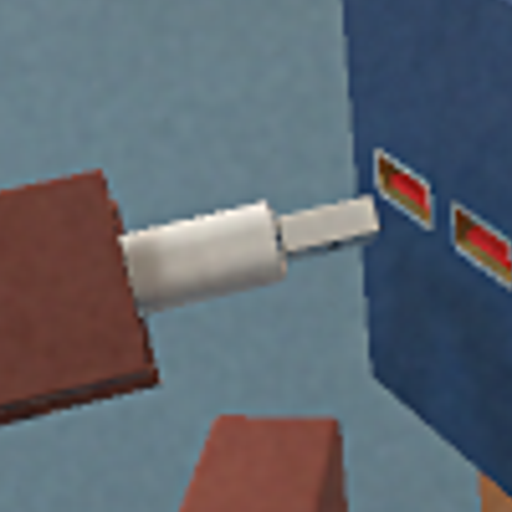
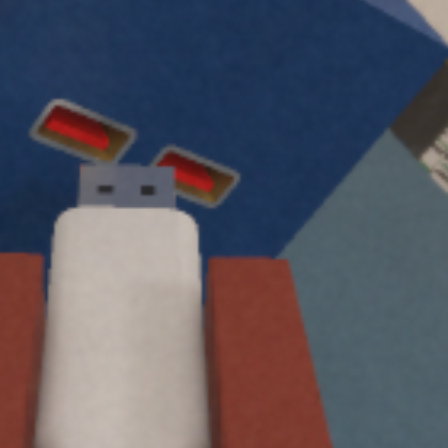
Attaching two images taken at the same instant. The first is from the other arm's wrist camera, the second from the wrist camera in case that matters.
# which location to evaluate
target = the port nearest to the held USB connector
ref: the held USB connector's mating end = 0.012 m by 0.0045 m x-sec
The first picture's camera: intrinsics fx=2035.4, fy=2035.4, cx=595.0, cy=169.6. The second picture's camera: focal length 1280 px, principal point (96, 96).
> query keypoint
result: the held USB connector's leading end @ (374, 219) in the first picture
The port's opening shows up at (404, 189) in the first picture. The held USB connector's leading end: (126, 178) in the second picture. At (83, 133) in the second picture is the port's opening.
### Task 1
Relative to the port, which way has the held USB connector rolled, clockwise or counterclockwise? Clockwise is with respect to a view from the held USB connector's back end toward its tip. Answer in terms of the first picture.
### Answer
Counterclockwise
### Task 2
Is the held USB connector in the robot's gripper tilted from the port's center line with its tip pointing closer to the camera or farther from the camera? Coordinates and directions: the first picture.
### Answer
Closer
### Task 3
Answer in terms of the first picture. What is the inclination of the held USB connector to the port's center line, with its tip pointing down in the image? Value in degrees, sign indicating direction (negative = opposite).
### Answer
+4
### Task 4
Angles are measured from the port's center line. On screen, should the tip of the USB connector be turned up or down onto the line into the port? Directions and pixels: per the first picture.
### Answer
up
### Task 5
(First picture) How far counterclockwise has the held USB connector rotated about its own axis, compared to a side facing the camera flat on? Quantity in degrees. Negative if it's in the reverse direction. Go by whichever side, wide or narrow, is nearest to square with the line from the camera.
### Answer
+6
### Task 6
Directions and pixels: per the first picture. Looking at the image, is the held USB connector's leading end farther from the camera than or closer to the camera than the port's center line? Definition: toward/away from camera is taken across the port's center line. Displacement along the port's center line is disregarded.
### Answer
Closer
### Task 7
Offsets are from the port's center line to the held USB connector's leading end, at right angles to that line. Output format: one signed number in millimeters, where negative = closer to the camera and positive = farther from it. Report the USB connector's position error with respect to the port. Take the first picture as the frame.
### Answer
-4
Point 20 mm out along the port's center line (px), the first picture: (259, 232)
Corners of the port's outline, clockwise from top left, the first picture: (378, 153), (428, 188), (430, 225), (381, 189)
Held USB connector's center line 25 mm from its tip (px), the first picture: (171, 267)
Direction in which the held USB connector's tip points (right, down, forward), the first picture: [0.95, -0.23, 0.20]
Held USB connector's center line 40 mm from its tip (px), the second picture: (123, 403)
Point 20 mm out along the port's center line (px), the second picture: (130, 234)
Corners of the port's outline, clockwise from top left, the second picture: (56, 103), (131, 134), (110, 162), (34, 133)
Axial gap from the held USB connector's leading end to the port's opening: 0.7 cm
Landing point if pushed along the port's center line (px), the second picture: (111, 146)
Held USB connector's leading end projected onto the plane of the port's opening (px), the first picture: (422, 204)
